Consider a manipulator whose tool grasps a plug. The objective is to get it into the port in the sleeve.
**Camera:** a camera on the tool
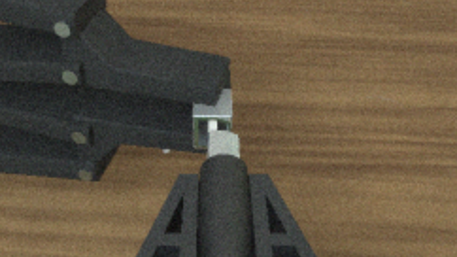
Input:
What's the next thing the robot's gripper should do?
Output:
Turn the plug 5° counterclockwise, as seen from its rear end. Move the plug 2.5 mm left and 5.8 mm to the far side. Then slide it straight in.
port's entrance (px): (212, 132)
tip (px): (222, 142)
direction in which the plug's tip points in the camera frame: [0.00, -0.57, 0.82]
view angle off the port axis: 38°
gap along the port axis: 11.3 mm
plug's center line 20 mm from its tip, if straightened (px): (224, 198)
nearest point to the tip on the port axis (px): (213, 160)
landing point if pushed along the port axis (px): (221, 115)
